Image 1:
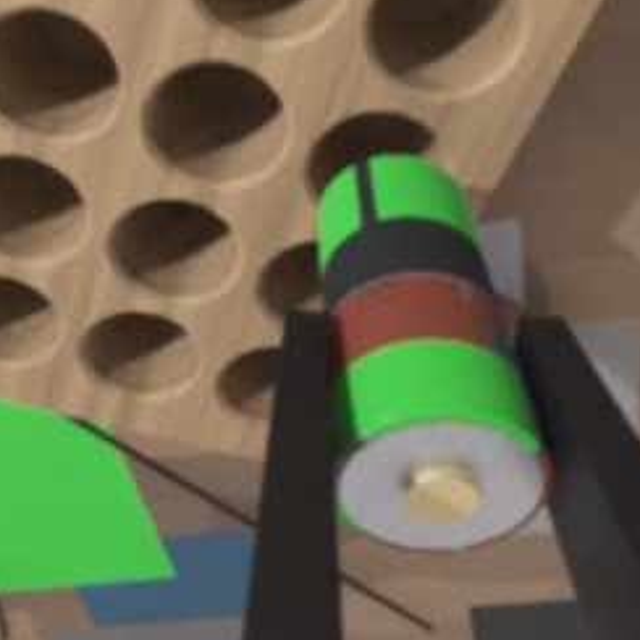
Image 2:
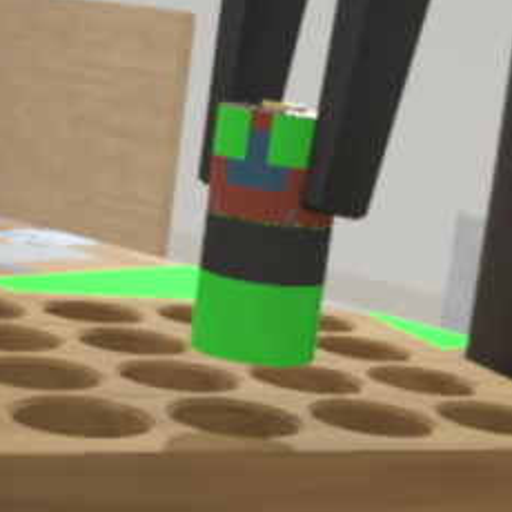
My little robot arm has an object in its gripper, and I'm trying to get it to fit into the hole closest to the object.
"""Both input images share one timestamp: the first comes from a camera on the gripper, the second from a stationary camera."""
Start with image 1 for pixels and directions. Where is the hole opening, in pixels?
(378, 174)
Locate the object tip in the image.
(392, 215)
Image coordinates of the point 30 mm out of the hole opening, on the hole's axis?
(395, 284)
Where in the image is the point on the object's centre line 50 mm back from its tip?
(440, 489)
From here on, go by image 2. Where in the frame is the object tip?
(251, 351)
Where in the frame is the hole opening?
(235, 416)
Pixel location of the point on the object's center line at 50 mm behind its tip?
(284, 110)
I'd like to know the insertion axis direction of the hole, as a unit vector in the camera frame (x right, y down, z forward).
[-0.14, 0.98, 0.16]
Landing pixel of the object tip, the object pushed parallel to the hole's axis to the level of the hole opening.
(243, 417)
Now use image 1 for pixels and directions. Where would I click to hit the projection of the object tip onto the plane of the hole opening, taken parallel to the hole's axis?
(384, 169)
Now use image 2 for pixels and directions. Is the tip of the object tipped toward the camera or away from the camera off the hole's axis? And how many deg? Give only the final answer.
0 degrees
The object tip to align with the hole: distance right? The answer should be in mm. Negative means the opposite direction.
-2
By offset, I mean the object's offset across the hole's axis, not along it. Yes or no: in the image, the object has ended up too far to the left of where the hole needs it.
No
